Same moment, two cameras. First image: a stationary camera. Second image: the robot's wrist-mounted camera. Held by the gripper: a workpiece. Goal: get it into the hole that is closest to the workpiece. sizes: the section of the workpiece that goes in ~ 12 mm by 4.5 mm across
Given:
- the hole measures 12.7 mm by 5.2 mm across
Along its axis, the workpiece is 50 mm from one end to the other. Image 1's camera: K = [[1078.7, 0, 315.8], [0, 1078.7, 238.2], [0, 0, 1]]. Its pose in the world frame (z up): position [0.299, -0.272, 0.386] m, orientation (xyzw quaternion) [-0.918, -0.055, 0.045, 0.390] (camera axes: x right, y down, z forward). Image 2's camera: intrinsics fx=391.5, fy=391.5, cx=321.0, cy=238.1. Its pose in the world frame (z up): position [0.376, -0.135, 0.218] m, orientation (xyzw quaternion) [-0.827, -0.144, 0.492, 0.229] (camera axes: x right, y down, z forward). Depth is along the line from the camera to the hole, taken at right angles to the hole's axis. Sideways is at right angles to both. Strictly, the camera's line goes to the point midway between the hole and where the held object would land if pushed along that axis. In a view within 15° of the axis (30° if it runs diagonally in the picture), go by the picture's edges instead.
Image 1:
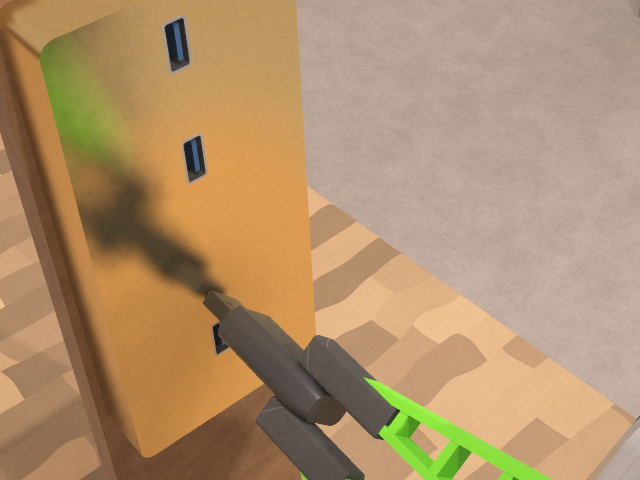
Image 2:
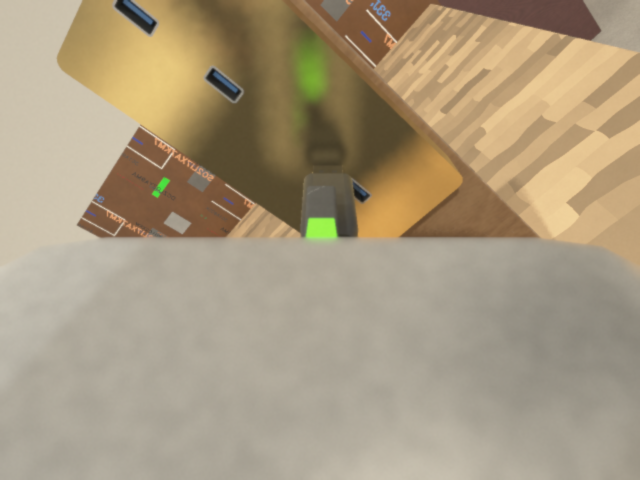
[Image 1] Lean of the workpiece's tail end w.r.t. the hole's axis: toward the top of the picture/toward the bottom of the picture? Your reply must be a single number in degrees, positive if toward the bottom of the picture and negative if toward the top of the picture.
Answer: 2
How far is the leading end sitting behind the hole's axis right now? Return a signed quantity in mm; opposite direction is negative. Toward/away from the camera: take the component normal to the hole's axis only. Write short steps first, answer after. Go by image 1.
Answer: Image 1: leading end at (219, 300), hole at (221, 336)
Image 2: leading end at (327, 170), hole at (356, 191)
Let g be the gap along the axis, d the offset away from image 1's camera, and s the offset downward in image 1
s ≈ -6.9 mm
In image 1 it looks -7.4 mm out along the axis: 0.82 g + 0.58 d + 0.01 s = -7.4
In image 2 it looks -9.7 mm across the axis (right is positive): 0.86 d - 0.51 s = -9.7
Solving: g = 1.9 mm, d = -15.4 mm
Final answer: -15.4
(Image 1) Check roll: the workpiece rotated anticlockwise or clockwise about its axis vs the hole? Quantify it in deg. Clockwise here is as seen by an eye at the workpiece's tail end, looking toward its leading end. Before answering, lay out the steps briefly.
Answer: Across its leading end, its midline runs from (215, 307) to (224, 294)
Matched to the hole, that would run from (213, 304) to (226, 297)
So it's rolled about 42° anticlockwise
Final answer: anticlockwise, 42°
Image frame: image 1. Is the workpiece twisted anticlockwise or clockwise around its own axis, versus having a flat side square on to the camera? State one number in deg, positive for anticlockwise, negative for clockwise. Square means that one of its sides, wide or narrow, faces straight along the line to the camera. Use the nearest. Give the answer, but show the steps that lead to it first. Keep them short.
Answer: Across its leading end, its midline runs from (215, 307) to (224, 294)
Square to the camera, that would run from (213, 306) to (225, 295)
So it's rolled about 18° anticlockwise
Final answer: 18
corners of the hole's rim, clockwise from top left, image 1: (212, 326), (226, 317), (230, 346), (216, 354)
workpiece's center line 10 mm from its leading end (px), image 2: (327, 181)
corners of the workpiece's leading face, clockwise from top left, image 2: (312, 165), (342, 165), (342, 174), (313, 174)
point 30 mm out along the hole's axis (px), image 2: (364, 230)
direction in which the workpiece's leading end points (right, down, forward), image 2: [0.00, -0.61, 0.80]
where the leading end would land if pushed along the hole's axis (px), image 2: (327, 167)
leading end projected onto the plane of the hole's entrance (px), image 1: (215, 297)
